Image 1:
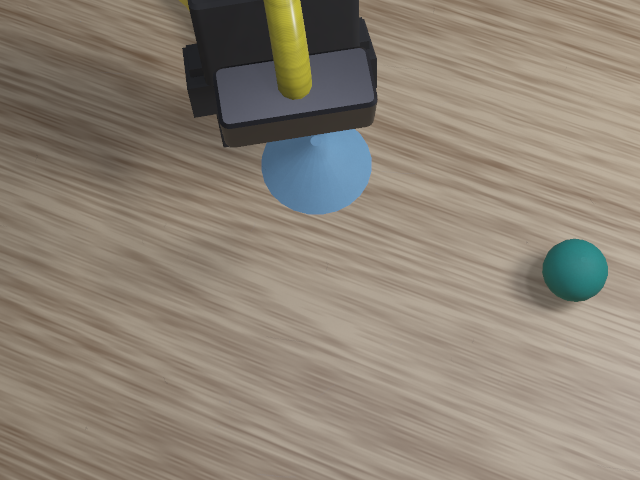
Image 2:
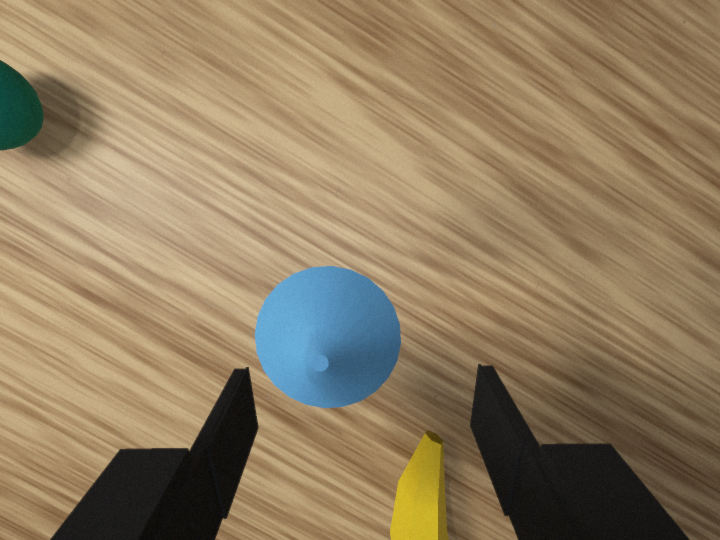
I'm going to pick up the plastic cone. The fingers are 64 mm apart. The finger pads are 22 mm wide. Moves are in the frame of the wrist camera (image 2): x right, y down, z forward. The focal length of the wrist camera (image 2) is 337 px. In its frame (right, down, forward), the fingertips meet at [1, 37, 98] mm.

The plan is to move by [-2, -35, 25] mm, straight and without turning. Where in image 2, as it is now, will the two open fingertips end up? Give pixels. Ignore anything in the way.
[269, 278] and [445, 275]

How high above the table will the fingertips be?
30 mm

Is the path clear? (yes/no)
yes
